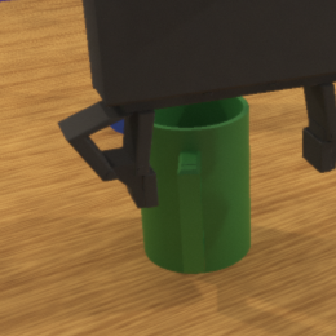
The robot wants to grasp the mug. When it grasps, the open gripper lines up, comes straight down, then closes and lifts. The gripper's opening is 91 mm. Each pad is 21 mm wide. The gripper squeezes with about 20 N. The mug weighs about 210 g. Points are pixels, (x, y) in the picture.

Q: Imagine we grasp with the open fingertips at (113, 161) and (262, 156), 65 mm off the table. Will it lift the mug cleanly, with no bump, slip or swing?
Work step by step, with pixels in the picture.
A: Way in: clear.
The fingers overlap it by 32 mm from their tips.
Width at the pads: 69 mm
Once gripped, the pads press on it head-on.
Weight: about 210 g
Center of mass: (194, 191), 3 mm horizontally from the middle of where it's gripped
The pads can hold that.
Answer: Yes
